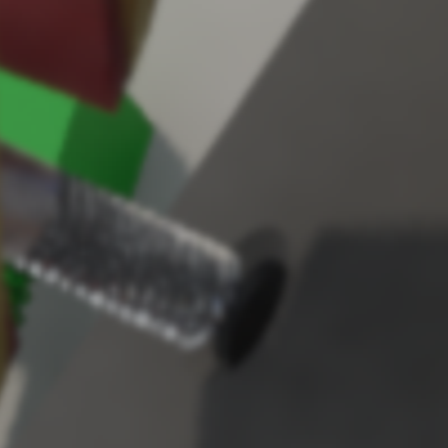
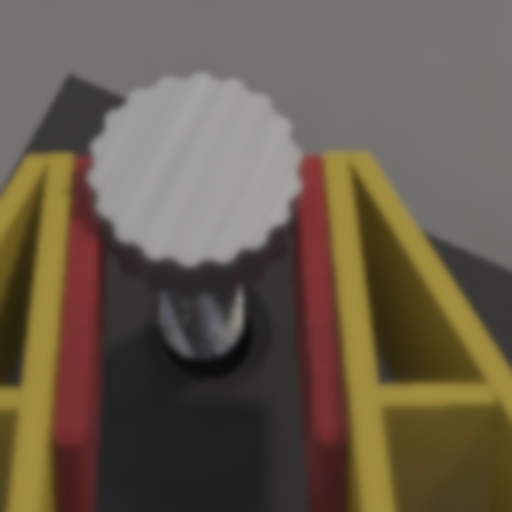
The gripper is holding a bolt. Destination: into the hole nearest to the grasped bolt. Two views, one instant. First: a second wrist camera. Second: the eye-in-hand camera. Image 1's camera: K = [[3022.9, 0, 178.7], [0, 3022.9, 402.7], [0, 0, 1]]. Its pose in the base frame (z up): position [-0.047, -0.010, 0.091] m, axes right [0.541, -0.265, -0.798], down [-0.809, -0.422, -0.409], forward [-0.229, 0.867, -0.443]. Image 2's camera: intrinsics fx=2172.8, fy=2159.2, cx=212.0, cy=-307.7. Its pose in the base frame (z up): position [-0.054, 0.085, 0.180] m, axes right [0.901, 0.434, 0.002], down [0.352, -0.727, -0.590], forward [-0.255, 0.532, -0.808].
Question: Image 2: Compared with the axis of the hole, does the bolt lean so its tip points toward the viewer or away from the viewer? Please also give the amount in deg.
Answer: Toward, 4°

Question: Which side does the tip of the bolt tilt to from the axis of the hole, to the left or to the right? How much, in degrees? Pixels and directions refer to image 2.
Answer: Right, 1°

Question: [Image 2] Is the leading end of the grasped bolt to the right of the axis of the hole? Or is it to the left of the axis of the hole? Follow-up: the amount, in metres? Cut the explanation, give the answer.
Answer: Left, 0.0004 m
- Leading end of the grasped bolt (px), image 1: [211, 301]
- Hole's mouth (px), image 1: [235, 305]
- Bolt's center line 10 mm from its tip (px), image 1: [58, 226]
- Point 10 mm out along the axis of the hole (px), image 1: [90, 227]
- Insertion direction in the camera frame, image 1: [0.80, 0.41, 0.44]
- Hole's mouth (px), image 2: [208, 330]
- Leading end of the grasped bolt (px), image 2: [202, 323]
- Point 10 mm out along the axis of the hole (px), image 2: [208, 283]
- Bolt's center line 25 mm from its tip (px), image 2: [195, 169]
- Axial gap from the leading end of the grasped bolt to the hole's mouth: 0.0015 m
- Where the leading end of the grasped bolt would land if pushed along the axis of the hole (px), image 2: [202, 330]
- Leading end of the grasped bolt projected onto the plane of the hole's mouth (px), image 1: [232, 313]
